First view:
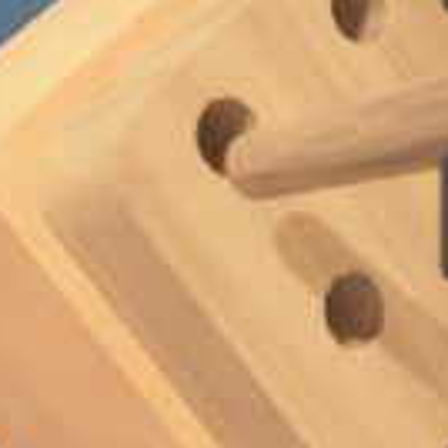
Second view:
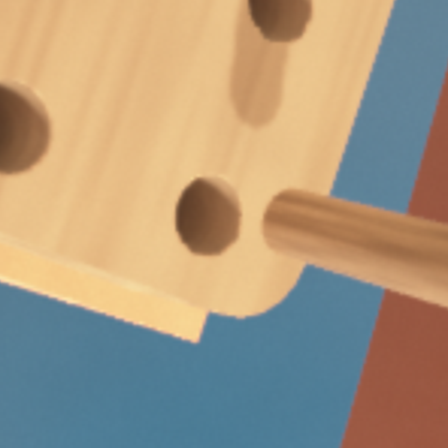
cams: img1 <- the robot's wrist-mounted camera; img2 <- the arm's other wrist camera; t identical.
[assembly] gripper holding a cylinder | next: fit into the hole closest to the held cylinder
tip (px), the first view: (256, 166)
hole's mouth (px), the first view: (231, 137)
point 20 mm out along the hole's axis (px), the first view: (324, 116)
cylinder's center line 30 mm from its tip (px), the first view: (401, 131)
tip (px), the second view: (288, 221)
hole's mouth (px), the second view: (210, 215)
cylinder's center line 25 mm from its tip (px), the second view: (429, 260)
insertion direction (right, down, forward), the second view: [-0.58, -0.19, 0.79]
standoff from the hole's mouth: 0.98 cm
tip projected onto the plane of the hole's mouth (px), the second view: (244, 216)
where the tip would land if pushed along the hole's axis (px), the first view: (214, 173)

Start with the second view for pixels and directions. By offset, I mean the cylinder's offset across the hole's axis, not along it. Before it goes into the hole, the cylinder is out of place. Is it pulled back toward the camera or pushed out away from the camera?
Pushed out

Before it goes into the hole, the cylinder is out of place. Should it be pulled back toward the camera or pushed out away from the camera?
Pulled back

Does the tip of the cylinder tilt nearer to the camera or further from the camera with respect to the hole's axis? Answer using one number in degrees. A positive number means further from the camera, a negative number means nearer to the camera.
-3

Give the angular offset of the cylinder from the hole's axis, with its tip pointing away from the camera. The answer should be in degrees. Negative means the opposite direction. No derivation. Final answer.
-3

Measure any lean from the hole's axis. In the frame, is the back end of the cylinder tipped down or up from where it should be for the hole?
down

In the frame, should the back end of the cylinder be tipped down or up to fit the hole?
up

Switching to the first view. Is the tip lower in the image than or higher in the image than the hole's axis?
lower

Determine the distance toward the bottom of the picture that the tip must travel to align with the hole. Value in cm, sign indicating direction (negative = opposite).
-0.43

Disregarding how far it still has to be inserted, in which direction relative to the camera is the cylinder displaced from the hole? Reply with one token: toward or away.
toward
